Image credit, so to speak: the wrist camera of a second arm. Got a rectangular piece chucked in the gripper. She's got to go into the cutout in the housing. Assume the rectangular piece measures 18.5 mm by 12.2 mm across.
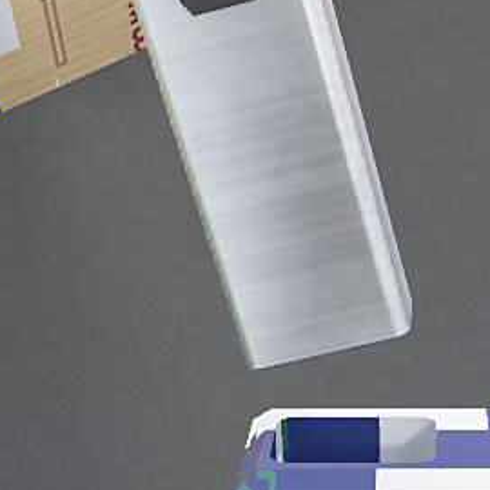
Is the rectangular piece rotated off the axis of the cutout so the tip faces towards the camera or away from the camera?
towards
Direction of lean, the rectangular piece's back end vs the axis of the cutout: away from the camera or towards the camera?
away
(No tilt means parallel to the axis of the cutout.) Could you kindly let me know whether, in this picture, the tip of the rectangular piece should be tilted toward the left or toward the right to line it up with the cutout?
The tip should be tilted toward the left.
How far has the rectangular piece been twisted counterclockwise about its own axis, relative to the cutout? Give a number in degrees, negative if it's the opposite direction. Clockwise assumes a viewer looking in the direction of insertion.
-0.9
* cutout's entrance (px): [355, 438]
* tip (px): [332, 337]
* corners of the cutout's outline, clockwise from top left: [278, 416], [436, 416], [437, 462], [267, 462]
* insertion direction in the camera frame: [0.00, 0.93, 0.38]
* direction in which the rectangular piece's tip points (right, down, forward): [0.24, 0.91, 0.34]
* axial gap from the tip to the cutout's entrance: 12.5 mm
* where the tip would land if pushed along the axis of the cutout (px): [335, 439]
